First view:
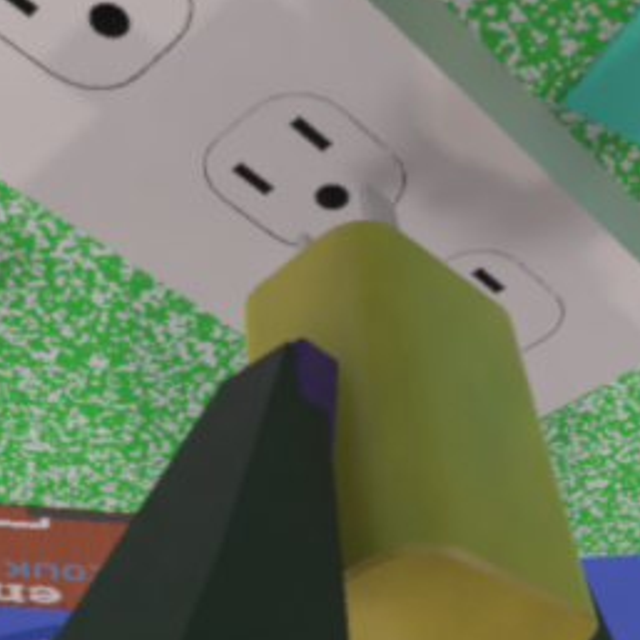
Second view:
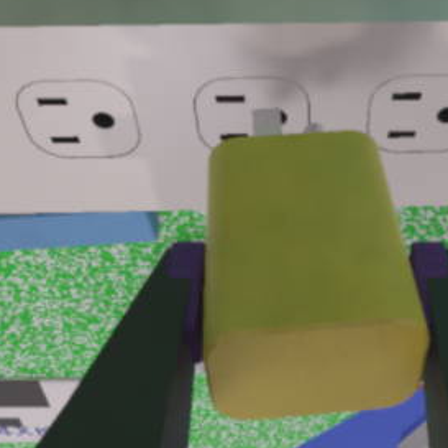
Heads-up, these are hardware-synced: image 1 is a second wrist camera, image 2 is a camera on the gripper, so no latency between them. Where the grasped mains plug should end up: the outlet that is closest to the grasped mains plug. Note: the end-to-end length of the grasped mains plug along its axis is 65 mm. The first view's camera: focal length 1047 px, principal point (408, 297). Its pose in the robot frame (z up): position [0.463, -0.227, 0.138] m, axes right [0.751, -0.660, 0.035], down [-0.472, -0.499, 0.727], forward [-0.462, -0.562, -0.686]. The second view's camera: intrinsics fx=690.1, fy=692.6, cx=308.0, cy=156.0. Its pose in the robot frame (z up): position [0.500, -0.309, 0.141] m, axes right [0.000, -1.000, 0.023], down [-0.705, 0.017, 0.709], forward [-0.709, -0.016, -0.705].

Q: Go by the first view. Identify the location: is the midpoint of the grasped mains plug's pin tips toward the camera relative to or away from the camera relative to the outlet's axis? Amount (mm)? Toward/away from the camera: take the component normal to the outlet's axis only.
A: 3.1 mm away

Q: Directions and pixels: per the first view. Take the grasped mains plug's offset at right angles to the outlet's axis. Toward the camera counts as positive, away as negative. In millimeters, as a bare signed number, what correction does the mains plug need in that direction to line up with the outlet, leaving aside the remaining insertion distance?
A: 3.1

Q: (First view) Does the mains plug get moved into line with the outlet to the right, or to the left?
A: left

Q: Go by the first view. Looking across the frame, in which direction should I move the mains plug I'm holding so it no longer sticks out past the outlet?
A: To the left.
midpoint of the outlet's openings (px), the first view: (305, 176)
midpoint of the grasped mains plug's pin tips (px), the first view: (368, 235)
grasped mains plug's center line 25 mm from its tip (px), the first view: (389, 361)
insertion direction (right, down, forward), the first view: [-0.03, -0.73, 0.69]
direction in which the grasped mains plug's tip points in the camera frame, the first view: [-0.14, -0.72, 0.68]
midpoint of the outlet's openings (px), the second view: (252, 118)
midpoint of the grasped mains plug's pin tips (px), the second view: (288, 130)
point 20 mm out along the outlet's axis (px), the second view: (249, 176)
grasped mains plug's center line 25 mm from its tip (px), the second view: (297, 205)
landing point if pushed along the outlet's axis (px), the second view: (288, 103)
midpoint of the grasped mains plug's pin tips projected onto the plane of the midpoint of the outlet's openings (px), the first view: (367, 193)
